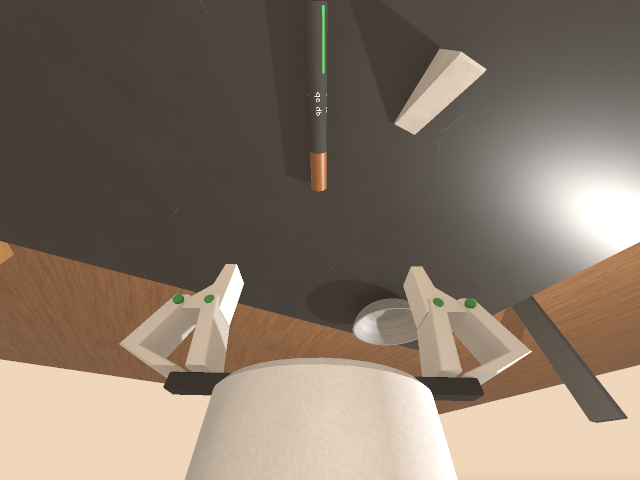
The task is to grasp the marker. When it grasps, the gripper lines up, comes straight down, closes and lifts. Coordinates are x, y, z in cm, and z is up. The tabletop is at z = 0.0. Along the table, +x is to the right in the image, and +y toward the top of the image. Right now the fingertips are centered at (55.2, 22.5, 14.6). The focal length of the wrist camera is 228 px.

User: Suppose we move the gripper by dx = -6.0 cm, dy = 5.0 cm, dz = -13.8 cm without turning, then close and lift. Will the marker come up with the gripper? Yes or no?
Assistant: No
